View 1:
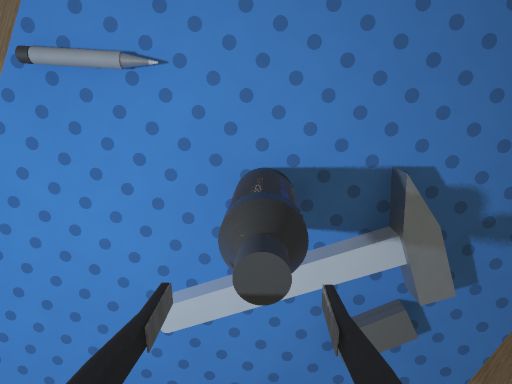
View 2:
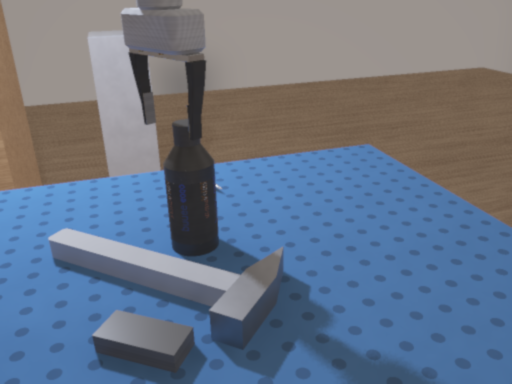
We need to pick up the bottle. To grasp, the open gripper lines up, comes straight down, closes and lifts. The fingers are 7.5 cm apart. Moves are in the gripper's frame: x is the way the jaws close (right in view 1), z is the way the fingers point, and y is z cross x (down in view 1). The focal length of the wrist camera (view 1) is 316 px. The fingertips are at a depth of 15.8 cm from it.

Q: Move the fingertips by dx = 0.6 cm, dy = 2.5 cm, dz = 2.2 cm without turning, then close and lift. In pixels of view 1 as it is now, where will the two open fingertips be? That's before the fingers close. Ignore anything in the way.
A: (196, 309) and (323, 311)

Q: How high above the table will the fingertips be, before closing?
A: 11.5 cm

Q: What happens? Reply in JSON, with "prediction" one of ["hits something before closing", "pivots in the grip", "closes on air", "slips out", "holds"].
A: {"prediction": "closes on air"}
